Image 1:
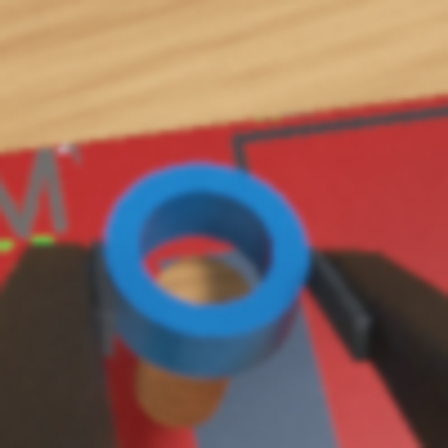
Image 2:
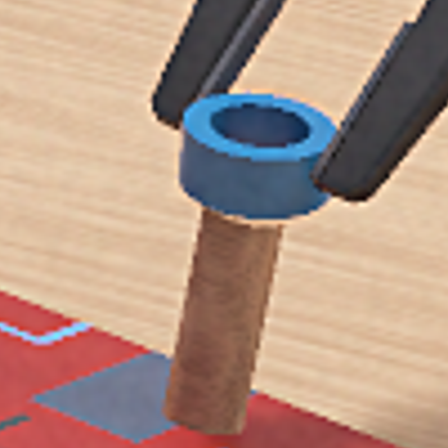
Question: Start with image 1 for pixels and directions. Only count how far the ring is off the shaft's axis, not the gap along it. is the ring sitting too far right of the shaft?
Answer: no
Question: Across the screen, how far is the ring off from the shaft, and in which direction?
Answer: 1 mm to the left
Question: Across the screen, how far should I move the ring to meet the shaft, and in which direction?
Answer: 1 mm to the right
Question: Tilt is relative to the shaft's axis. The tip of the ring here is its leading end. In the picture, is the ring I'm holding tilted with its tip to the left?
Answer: No
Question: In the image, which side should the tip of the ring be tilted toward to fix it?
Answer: Left
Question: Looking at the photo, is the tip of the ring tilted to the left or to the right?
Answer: To the right.
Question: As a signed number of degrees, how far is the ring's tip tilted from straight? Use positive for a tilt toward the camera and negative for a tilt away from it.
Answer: +10°
